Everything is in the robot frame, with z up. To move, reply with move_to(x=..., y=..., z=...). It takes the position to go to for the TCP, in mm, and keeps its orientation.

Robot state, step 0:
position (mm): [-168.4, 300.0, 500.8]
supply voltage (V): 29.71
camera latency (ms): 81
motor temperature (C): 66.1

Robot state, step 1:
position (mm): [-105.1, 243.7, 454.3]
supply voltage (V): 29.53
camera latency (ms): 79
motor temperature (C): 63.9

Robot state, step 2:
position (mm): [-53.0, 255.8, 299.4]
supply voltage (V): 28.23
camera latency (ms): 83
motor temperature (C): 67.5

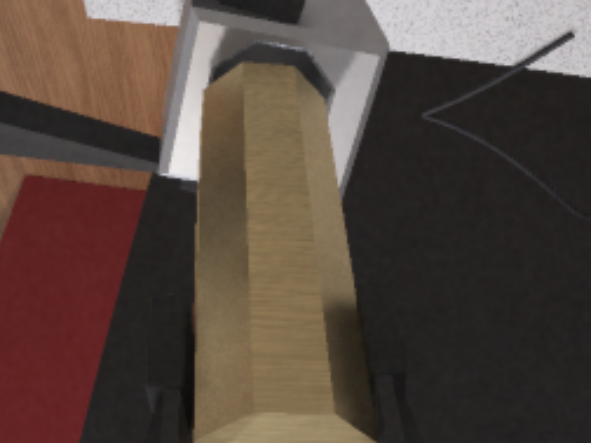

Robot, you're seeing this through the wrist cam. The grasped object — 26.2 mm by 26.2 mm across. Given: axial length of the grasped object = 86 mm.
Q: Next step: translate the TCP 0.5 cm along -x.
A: move_to(x=-58.0, y=255.8, z=299.4)
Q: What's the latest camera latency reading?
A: 83 ms
